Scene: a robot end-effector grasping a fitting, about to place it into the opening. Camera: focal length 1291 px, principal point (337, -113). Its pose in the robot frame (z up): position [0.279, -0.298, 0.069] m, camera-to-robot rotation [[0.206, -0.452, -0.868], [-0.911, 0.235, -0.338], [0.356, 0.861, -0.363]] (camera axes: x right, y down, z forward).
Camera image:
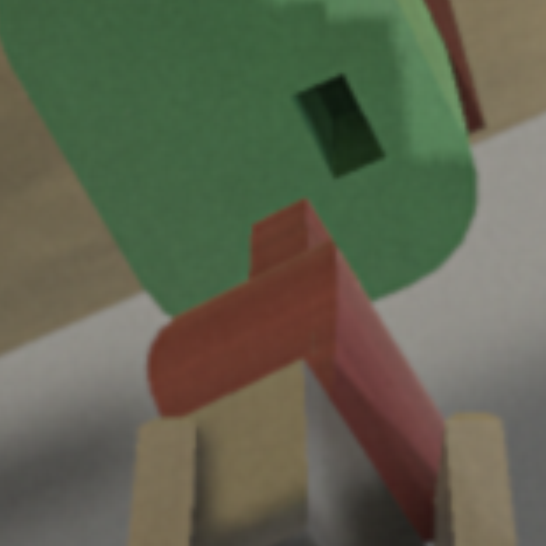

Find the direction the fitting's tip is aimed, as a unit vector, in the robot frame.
[-0.71, -0.36, -0.61]
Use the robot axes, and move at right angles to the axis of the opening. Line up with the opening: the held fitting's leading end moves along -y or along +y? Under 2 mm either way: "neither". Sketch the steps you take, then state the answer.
Move right ≈ 3.1 mm, along [0.20, -0.92, 0.34]
Move farther from the camera ≈ -4.0 mm, along [-0.67, 0.12, 0.73]
y: 3.1 × -0.92 + -4.0 × 0.12 = -3.3 mm
Final answer: -y
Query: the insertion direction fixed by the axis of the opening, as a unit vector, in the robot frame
[-0.71, -0.37, -0.60]
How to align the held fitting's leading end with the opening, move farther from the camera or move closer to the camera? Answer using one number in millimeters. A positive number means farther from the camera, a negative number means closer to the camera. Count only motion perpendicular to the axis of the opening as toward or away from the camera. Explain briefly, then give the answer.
Tip at (305, 240), opening at (338, 127)
Gap along the axis ≈ 12.8 mm
Pushed straight in, it lands at (306, 166)
Its miss has a component of 38.4 px farther from the camera
Scale that way ≈ 9.68 px/mm
Offset = 38.4 / 9.68 = 4.0 mm
Final answer: -4.0
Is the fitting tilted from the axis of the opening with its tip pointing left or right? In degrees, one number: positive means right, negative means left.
-1
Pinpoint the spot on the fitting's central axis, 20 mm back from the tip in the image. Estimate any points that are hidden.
(310, 397)
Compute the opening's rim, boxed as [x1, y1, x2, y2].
[289, 72, 386, 180]
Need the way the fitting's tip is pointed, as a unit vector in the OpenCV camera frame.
[-0.04, -0.29, 0.96]
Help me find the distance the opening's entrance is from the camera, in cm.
12.2 cm
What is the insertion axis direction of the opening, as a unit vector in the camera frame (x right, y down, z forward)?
[-0.02, -0.28, 0.96]
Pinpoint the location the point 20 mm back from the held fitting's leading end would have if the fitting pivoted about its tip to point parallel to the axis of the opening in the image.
(304, 395)
